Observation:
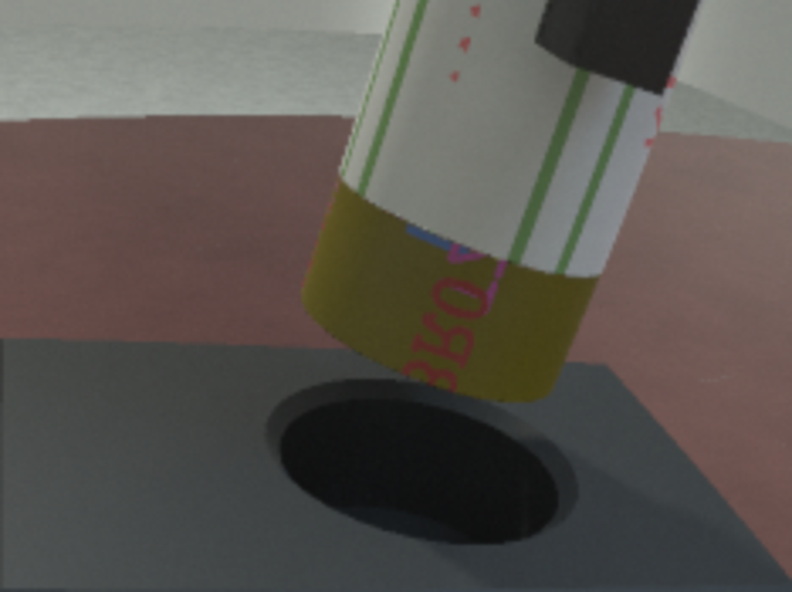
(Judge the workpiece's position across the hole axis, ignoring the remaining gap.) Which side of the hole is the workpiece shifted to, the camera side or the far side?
The far side, 6.4 mm.
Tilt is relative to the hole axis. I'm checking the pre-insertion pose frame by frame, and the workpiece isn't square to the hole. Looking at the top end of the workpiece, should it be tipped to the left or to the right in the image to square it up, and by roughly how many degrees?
To the left, about 8°
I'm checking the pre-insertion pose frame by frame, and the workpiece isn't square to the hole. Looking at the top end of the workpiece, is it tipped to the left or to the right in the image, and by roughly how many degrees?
To the right, about 8°
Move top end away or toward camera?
toward
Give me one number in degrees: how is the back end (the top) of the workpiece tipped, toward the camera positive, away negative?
-5°
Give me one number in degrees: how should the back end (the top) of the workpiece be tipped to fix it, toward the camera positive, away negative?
+5°
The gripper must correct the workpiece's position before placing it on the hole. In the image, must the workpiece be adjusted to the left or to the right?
To the right
